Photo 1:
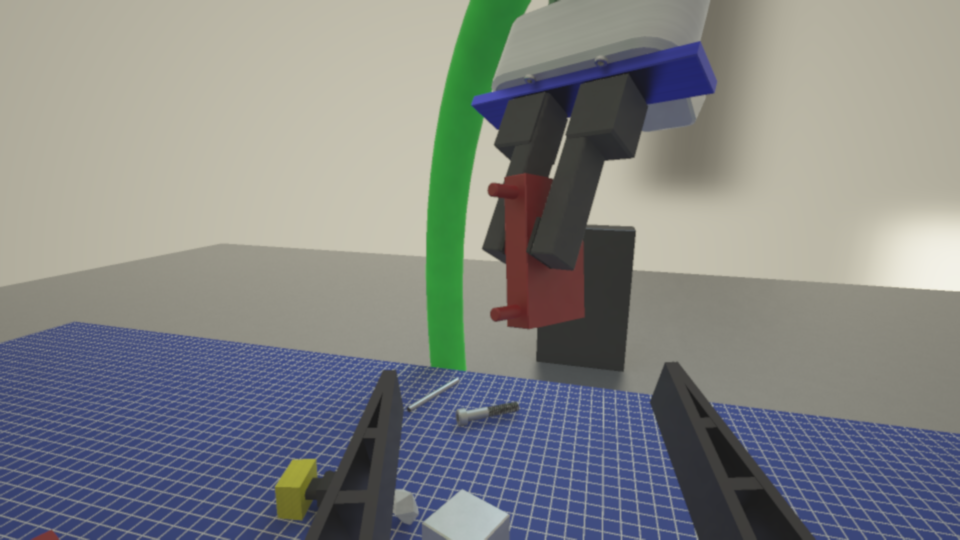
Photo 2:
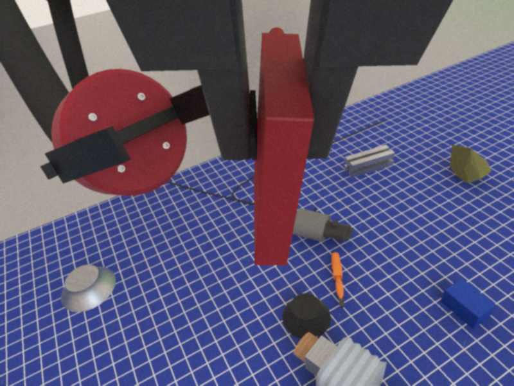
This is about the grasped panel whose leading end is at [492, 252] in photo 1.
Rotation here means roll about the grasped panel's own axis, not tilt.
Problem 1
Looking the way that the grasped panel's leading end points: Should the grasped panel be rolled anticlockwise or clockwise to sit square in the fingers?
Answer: Anticlockwise
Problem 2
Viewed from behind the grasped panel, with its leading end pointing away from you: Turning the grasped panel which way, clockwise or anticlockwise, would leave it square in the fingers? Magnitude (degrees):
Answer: Anticlockwise, 4°
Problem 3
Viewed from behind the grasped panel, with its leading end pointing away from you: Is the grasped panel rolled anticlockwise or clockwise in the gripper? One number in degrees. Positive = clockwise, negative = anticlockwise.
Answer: 4
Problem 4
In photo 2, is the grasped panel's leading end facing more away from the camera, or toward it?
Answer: Away
